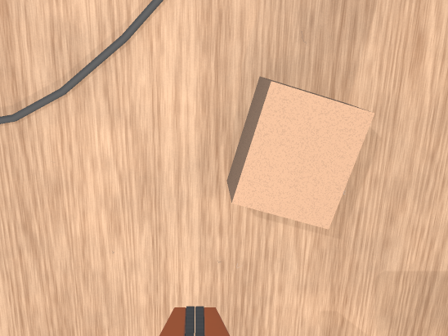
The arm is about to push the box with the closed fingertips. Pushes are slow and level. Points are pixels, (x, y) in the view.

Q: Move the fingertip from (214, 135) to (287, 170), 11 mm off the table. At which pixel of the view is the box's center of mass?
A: (293, 150)

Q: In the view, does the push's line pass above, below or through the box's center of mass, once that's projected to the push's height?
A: Below it

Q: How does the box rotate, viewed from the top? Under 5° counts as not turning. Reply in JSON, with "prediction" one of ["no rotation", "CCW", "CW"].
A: {"prediction": "CCW"}
